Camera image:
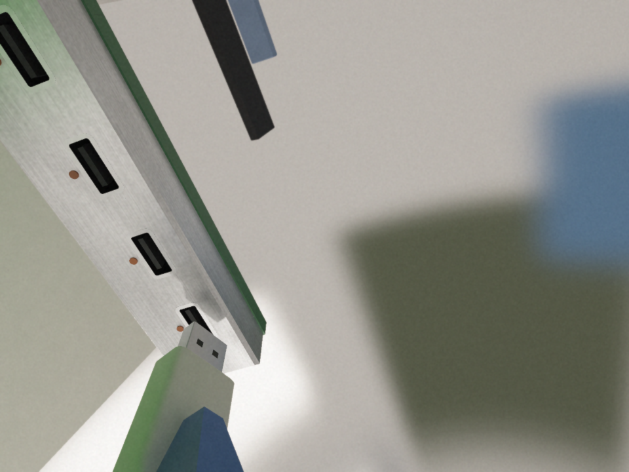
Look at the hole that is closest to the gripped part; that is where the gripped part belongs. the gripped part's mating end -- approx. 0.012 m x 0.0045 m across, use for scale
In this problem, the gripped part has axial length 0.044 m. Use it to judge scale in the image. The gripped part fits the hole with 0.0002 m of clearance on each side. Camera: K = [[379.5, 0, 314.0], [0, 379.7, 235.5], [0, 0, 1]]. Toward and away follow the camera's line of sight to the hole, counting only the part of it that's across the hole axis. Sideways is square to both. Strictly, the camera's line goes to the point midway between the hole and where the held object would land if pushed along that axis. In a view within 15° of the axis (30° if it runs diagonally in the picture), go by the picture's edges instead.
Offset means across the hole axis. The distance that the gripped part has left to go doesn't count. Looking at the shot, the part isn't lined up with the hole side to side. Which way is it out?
Right
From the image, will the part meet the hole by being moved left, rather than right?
Yes
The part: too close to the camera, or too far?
Too close
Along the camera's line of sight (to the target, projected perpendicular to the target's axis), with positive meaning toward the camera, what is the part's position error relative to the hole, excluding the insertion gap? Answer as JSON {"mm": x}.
{"mm": 2}
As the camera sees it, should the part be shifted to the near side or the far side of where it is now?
the far side
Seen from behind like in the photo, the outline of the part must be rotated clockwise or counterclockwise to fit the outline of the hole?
clockwise
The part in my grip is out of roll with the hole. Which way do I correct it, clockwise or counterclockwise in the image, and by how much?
Clockwise, by 21°.
